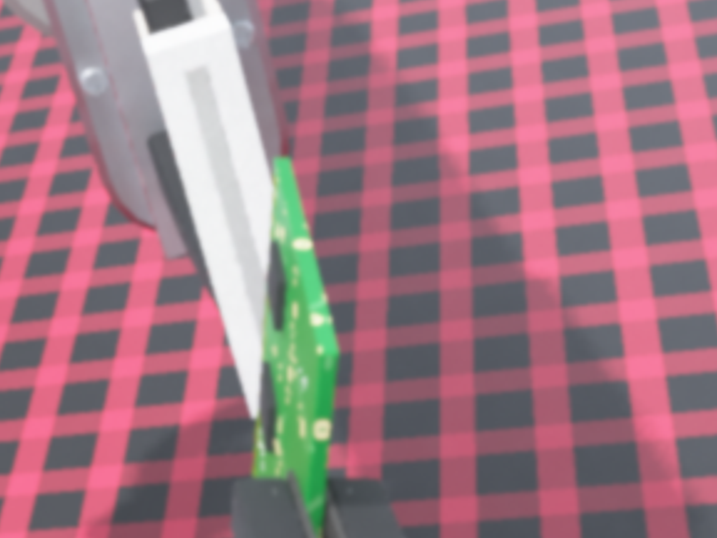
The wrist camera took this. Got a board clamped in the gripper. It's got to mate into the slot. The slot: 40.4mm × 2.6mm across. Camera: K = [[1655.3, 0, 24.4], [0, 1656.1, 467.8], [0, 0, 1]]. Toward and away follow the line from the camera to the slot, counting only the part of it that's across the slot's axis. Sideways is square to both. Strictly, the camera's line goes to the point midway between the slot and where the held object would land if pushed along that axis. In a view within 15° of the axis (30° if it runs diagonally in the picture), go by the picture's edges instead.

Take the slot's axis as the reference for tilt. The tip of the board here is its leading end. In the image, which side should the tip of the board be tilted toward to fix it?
Left
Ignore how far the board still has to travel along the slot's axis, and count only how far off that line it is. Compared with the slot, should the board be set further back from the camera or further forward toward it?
Further forward
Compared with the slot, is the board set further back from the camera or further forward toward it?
Further back
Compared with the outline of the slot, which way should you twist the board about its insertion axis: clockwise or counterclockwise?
Twist it counterclockwise.
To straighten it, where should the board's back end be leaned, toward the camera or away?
It should be leaned toward the camera.
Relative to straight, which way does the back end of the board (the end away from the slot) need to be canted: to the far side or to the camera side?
Camera side
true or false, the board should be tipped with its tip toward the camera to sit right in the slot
false
